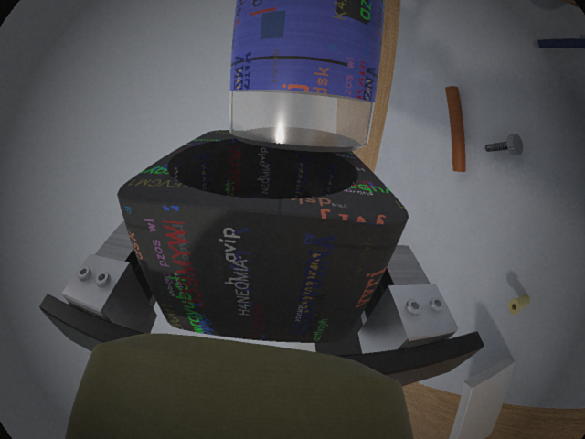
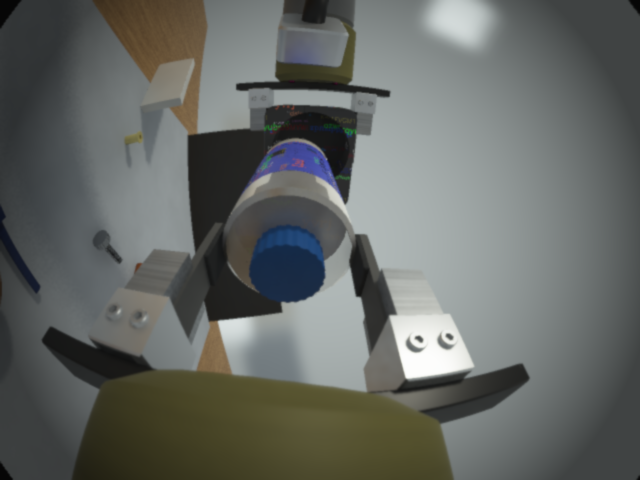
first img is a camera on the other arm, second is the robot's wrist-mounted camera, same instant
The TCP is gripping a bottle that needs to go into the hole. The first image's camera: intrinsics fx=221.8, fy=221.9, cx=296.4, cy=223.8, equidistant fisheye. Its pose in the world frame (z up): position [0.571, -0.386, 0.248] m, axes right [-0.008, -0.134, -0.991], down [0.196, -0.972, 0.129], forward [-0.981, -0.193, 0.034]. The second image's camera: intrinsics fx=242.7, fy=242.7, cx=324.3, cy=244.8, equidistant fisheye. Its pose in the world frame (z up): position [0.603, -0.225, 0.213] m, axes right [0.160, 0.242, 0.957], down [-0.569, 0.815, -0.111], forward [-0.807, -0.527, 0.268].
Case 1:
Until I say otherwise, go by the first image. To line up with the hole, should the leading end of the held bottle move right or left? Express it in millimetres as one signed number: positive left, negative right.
+11

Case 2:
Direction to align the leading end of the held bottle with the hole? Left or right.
left

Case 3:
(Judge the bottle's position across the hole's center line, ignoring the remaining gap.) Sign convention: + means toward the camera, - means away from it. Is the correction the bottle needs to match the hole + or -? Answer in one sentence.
The correction is +.

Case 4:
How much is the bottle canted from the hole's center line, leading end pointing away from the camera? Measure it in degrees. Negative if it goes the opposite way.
0.0

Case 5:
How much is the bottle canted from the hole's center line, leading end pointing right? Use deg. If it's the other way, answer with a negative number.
+2.6
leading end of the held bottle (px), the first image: [298, 136]
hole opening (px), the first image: [263, 156]
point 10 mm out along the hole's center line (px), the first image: [266, 125]
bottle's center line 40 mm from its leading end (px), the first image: [307, 31]
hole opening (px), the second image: [310, 150]
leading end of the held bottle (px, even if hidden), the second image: [295, 170]
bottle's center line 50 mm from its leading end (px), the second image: [292, 194]
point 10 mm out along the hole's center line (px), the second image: [310, 152]
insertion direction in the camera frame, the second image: [-0.04, -0.55, 0.83]
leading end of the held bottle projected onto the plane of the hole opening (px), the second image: [295, 168]
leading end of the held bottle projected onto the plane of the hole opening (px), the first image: [297, 148]

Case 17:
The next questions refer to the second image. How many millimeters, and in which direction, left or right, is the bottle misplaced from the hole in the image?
12 mm, left
